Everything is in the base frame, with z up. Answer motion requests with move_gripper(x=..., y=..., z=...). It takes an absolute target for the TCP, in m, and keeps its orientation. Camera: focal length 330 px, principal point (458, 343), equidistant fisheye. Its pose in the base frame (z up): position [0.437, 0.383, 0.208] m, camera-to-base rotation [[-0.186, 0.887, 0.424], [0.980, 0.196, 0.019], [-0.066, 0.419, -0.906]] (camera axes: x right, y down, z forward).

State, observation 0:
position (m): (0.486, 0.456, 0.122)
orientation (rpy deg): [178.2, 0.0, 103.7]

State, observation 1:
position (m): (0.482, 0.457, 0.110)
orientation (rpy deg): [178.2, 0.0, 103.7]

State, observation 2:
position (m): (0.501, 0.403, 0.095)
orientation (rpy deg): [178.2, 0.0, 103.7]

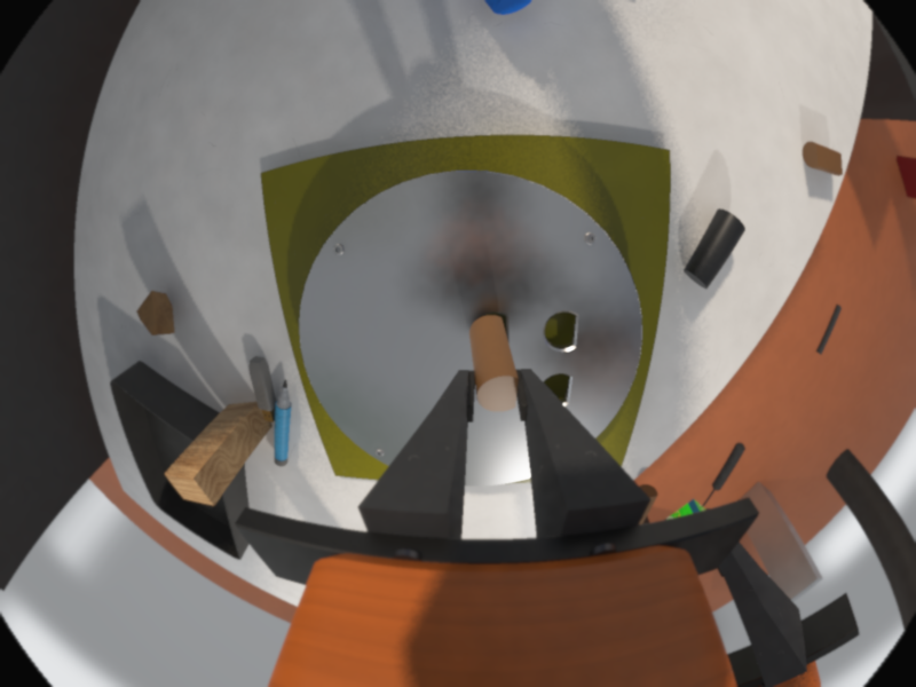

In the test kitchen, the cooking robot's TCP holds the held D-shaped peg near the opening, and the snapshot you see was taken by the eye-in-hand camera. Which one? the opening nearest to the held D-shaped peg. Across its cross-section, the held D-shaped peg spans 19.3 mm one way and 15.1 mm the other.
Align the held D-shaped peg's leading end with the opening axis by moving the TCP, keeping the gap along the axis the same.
move_gripper(x=0.502, y=0.406, z=0.095)
